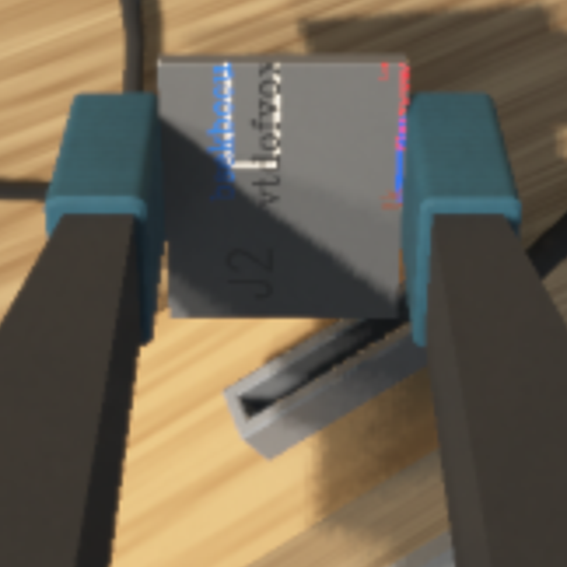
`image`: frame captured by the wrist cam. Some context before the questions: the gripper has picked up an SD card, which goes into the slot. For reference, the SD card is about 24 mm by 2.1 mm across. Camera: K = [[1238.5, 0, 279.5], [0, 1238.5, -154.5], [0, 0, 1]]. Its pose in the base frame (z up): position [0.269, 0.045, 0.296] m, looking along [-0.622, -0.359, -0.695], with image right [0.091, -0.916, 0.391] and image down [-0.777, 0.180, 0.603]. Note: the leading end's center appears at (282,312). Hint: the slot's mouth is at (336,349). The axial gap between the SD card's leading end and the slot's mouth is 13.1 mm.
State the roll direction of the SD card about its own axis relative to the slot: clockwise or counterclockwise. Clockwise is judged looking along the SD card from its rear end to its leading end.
Clockwise

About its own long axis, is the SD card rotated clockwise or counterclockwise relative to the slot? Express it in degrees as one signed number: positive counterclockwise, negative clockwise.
-20

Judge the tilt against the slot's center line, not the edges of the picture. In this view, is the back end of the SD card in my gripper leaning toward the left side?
No

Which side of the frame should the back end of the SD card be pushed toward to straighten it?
Left

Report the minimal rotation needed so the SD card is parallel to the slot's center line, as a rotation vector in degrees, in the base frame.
[7, -15, 26]

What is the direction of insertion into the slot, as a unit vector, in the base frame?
[-0.90, -0.44, 0.00]

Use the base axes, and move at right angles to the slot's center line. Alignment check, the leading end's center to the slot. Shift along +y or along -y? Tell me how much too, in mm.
-y, 1.8 mm

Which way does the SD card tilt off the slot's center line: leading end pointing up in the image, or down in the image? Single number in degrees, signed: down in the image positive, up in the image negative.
25

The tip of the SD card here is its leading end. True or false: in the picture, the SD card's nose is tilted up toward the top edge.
False

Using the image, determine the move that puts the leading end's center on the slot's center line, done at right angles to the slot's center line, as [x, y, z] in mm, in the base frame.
[0.9, -1.8, 0.7]
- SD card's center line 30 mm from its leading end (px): (282,76)
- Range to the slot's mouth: 15.2 cm
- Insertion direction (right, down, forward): [0.32, 0.62, 0.72]
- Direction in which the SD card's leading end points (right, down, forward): [0.00, 0.92, 0.40]
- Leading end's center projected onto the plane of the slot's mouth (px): (319,353)
